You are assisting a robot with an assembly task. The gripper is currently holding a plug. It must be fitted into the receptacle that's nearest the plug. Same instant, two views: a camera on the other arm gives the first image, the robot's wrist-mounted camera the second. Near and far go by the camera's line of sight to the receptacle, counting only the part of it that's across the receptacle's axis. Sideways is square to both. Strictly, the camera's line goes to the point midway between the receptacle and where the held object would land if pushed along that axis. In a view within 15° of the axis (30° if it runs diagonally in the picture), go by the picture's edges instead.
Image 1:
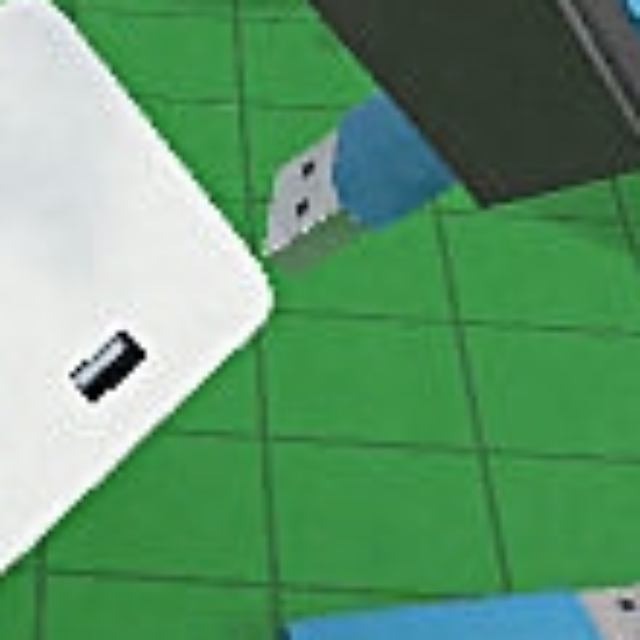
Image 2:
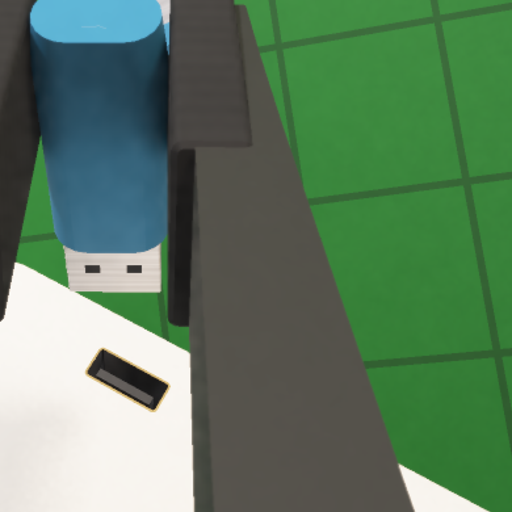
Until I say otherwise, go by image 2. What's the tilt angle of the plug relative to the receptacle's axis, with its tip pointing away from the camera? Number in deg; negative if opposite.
-1
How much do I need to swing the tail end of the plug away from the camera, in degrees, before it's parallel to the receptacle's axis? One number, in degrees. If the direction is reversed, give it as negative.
-1
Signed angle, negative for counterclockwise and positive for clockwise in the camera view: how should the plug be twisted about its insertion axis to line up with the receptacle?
29°
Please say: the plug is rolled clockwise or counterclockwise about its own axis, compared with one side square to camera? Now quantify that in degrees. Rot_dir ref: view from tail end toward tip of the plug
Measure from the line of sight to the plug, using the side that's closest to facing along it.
clockwise, 6°
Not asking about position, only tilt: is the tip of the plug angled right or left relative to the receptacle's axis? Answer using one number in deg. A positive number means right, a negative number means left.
1
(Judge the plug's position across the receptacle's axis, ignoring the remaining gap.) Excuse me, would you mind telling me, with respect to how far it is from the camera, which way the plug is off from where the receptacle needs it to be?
Too near the camera
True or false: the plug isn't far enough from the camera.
True
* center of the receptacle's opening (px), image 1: [108, 366]
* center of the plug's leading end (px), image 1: [284, 223]
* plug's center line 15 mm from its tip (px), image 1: [384, 157]
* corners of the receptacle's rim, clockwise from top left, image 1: [66, 375], [124, 324], [149, 356], [92, 408]
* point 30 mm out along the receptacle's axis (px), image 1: [273, 257]
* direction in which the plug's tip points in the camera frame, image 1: [-0.55, 0.40, 0.74]
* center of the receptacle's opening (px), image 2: [127, 379]
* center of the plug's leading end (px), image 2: [116, 277]
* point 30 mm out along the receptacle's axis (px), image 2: [125, 280]
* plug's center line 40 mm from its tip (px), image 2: [100, 74]
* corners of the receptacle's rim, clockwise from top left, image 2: [101, 348], [169, 385], [154, 411], [85, 373]
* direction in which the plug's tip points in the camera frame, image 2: [0.02, 0.70, 0.71]
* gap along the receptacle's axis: 34.0 mm
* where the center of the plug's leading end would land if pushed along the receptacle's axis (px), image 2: [119, 391]
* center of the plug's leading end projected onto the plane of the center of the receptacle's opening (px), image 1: [96, 350]
